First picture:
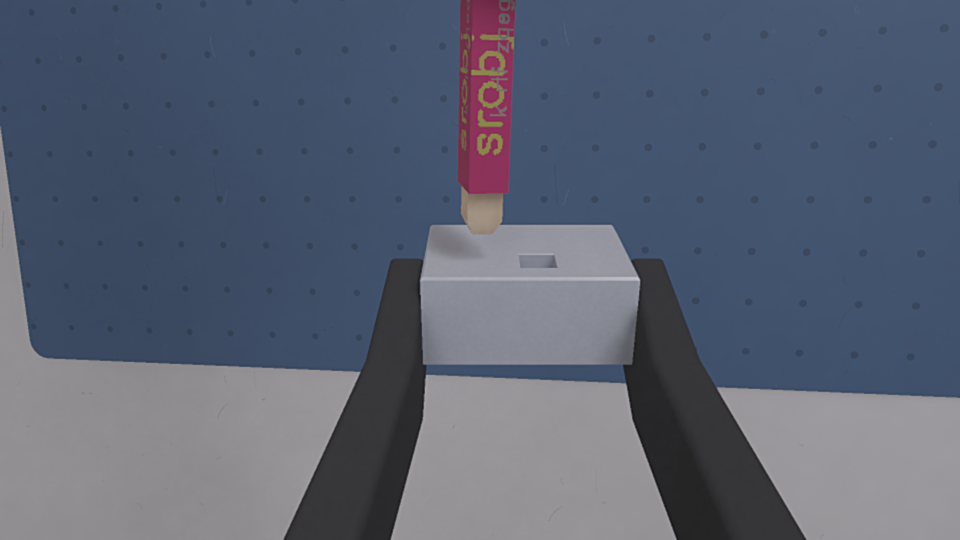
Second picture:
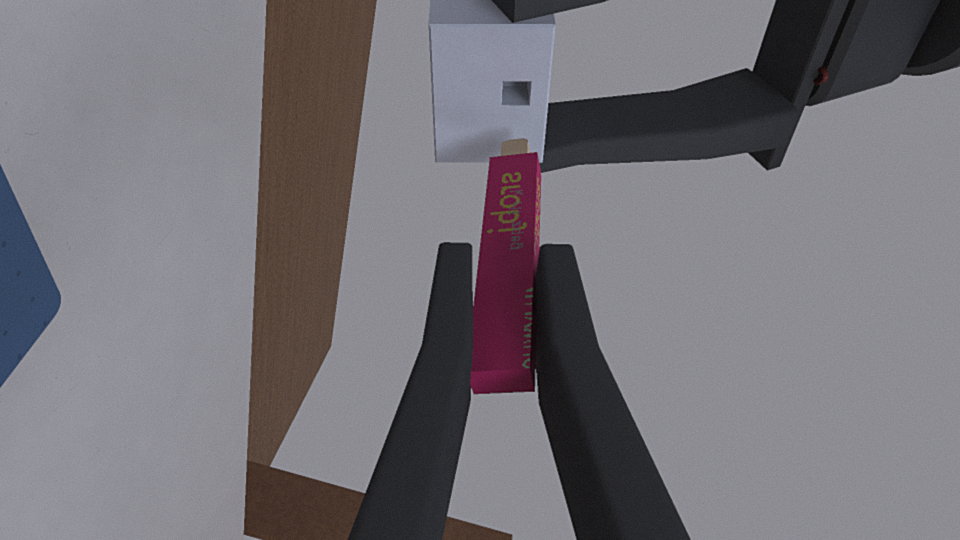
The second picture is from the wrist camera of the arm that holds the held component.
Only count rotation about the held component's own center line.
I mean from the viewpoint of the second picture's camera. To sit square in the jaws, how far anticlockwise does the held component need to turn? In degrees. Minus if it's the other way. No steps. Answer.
-13
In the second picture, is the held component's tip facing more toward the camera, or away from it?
away
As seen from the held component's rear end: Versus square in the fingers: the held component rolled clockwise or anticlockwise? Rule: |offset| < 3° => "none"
anticlockwise
